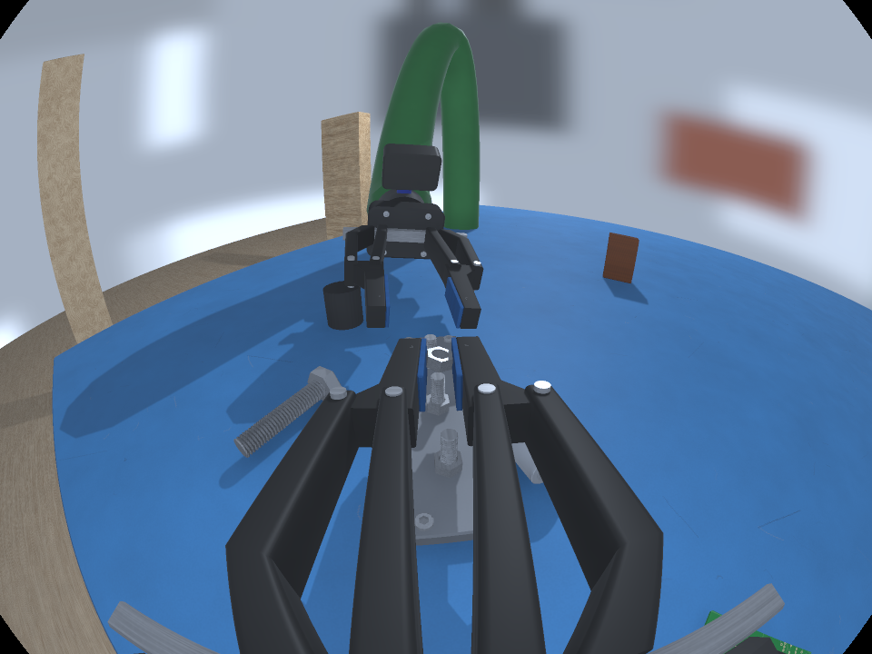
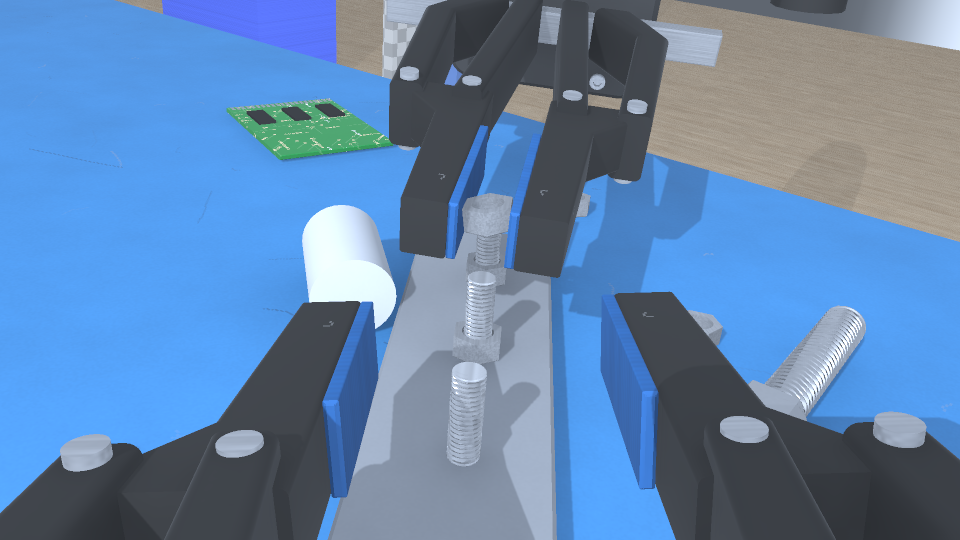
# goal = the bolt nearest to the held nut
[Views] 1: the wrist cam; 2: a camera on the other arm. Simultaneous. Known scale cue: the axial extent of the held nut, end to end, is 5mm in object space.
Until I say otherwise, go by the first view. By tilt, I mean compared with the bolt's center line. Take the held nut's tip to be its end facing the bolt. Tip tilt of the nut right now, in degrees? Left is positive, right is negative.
+9°
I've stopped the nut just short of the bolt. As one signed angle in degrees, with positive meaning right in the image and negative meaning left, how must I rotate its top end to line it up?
-9°
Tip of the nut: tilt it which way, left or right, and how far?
9° to the right
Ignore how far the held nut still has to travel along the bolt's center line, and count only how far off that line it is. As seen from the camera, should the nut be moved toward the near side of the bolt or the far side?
far
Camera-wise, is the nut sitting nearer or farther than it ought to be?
nearer
